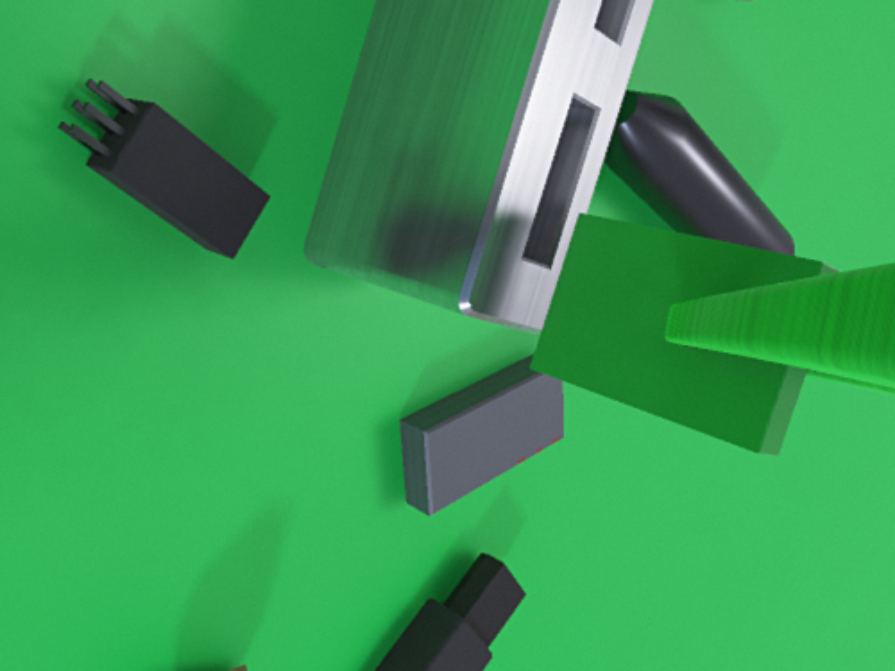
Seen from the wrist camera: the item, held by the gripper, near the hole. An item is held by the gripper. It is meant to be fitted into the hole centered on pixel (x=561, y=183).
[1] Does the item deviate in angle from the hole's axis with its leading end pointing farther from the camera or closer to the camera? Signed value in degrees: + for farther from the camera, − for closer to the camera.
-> +1

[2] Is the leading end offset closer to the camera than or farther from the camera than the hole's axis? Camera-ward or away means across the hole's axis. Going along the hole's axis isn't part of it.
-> Closer
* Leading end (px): (564, 294)
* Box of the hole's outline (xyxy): [524, 96, 598, 266]
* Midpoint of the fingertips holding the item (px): (712, 336)
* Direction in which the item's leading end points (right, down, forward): [-0.63, -0.25, 0.74]
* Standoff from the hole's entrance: 6.6 mm
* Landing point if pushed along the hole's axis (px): (529, 284)
